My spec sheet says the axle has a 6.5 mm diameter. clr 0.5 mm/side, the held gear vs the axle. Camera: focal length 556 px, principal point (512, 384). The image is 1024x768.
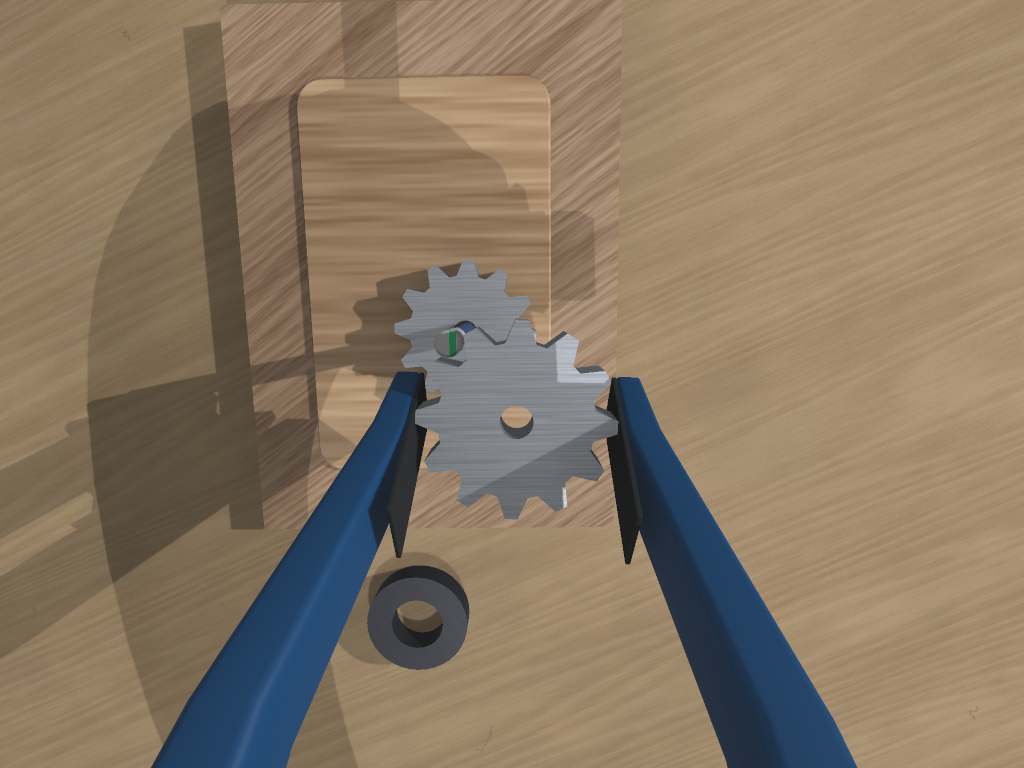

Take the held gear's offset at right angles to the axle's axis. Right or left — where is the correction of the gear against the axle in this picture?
Left
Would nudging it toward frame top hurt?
No
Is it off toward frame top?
No
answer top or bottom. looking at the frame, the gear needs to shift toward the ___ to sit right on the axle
top
